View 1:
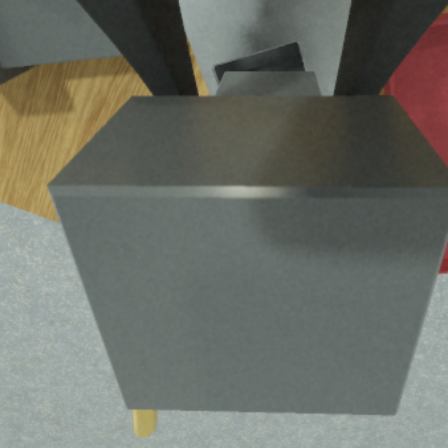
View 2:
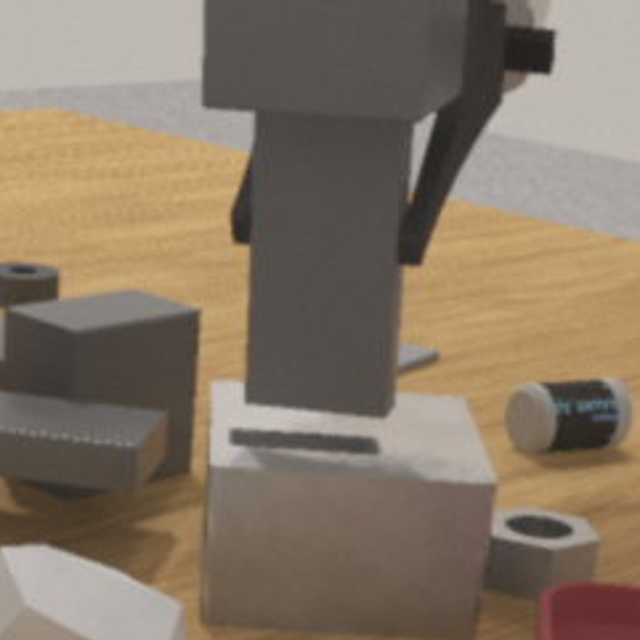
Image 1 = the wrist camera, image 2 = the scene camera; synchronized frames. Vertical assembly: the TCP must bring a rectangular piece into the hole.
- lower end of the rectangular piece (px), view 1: (269, 87)
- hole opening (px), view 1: (259, 70)
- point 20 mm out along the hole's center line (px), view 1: (259, 84)
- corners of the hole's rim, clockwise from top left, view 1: (213, 67), (298, 41), (306, 73), (224, 97)
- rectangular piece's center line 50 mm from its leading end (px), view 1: (266, 142)
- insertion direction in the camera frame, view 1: [-0.01, -0.46, 0.89]
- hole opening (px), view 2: (304, 441)
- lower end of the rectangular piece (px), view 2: (319, 404)
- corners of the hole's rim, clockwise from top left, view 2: (232, 428), (374, 438), (378, 454), (232, 444)
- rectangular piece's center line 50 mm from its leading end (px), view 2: (329, 217)
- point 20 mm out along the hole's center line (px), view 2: (310, 370)
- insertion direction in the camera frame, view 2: [-0.07, 0.90, 0.42]
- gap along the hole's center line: 12.0 mm
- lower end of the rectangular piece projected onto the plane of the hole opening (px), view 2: (315, 447)
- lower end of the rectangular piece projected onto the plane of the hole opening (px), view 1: (269, 78)
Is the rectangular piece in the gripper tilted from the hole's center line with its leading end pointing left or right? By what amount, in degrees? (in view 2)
right, 2°
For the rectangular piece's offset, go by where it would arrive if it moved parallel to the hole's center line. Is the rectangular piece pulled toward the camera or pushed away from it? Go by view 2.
pulled
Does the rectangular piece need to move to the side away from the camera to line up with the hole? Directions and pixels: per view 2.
Yes
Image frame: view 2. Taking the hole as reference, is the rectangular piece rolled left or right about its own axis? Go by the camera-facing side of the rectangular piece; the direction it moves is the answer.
left
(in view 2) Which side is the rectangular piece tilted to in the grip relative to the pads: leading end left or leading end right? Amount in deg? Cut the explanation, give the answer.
right, 2°
